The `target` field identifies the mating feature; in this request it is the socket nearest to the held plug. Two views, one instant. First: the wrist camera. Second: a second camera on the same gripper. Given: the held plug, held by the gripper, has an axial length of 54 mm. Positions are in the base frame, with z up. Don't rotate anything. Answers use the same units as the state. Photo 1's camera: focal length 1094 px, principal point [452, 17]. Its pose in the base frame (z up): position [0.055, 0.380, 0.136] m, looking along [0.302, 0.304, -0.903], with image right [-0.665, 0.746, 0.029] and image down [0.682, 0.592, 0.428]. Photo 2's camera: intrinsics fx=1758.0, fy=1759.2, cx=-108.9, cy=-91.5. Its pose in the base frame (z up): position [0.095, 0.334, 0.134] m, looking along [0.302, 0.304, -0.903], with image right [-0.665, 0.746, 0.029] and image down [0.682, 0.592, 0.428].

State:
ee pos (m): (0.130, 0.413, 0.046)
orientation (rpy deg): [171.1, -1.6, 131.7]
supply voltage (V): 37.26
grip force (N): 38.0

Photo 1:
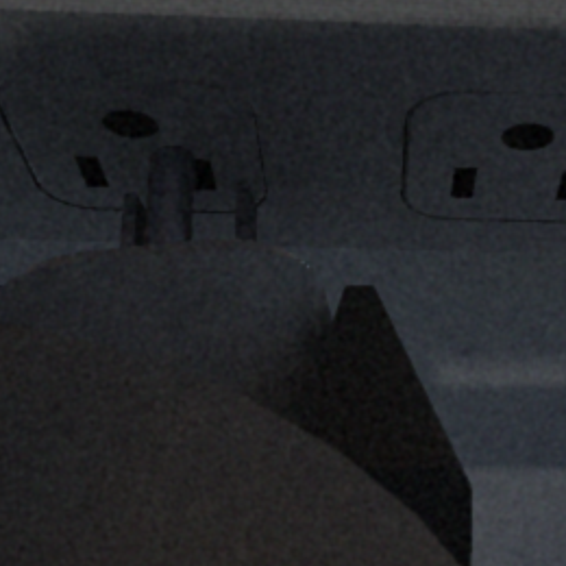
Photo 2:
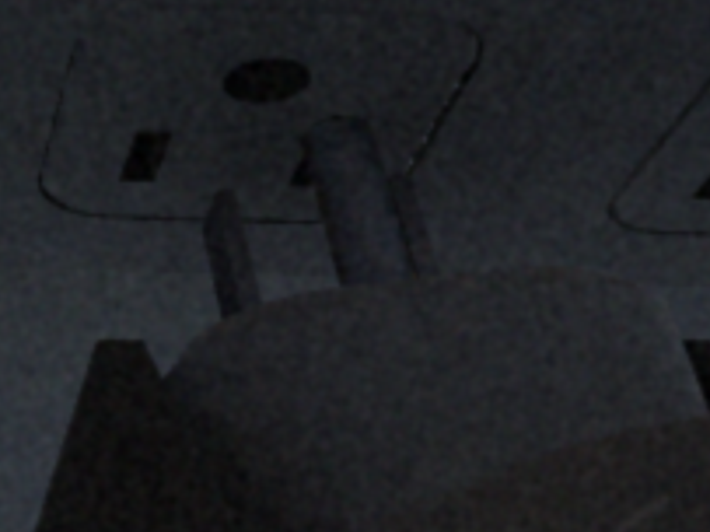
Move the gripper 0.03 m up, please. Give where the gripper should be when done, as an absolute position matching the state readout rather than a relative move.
(0.130, 0.413, 0.076)
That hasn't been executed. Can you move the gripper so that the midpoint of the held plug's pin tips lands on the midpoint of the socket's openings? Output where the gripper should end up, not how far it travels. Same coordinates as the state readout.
(0.131, 0.408, 0.045)
